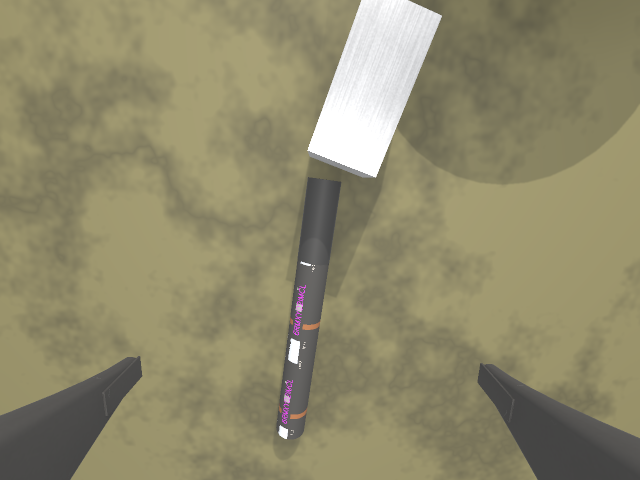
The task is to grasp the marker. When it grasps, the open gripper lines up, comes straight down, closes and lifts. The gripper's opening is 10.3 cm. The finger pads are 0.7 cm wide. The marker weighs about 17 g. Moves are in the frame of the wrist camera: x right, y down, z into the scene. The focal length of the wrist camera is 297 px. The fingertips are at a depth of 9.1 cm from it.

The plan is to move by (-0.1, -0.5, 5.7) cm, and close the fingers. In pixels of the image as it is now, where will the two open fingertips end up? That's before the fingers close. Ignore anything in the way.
(208, 307) and (415, 312)

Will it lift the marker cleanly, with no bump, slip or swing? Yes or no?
No

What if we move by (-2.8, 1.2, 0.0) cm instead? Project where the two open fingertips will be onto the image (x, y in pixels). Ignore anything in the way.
(49, 406) and (388, 411)

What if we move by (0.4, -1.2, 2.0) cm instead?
(184, 309) and (461, 315)

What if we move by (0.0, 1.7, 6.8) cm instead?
(218, 343) and (411, 347)
